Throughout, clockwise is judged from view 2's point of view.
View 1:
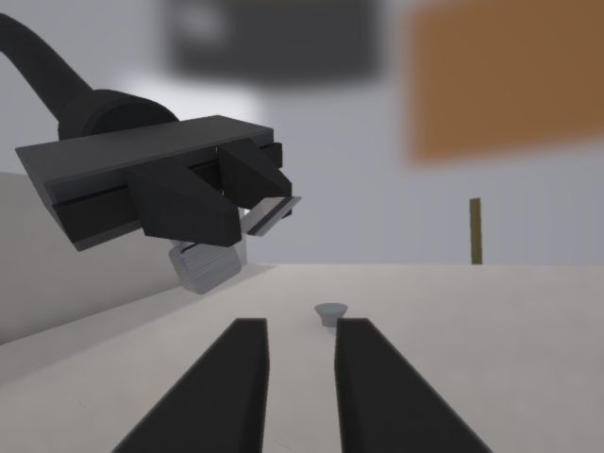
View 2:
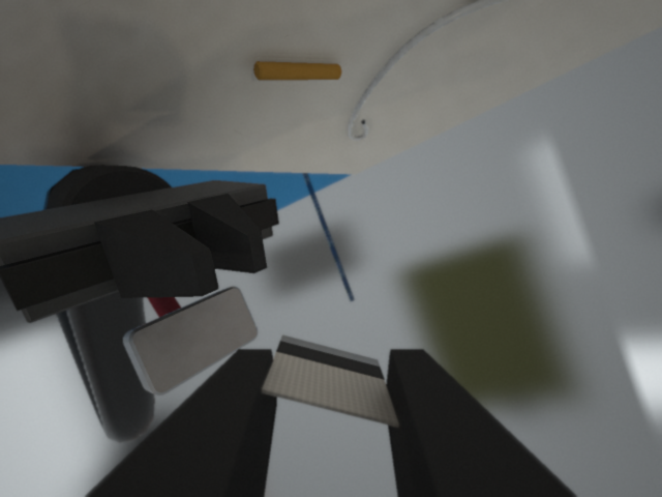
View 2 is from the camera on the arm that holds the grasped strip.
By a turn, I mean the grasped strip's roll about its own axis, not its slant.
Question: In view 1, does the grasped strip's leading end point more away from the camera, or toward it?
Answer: toward

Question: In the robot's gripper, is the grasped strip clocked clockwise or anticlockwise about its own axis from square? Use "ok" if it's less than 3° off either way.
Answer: clockwise
